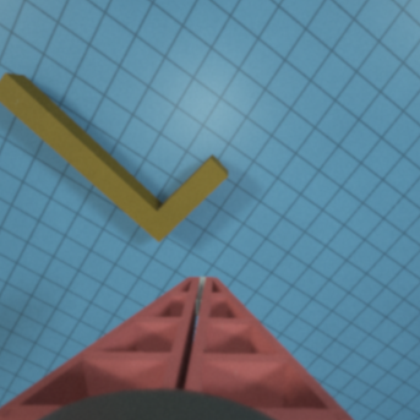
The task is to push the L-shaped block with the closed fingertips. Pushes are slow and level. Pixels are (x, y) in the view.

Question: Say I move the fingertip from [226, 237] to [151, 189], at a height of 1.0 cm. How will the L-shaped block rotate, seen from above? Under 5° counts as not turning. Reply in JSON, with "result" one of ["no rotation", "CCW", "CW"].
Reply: {"result": "no rotation"}
